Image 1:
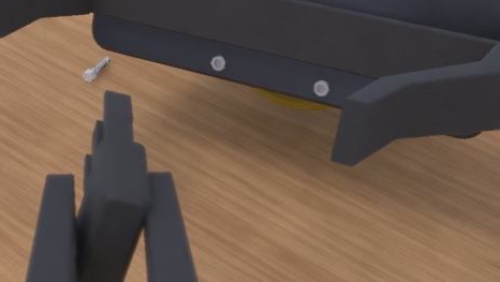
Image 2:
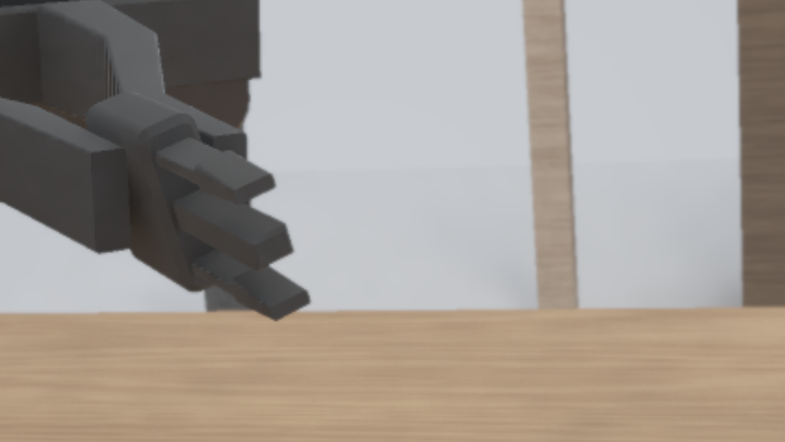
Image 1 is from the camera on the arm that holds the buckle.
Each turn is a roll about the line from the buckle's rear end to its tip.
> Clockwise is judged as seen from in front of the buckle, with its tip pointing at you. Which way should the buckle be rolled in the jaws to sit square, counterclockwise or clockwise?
Clockwise
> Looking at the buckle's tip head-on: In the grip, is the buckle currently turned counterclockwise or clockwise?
Counterclockwise
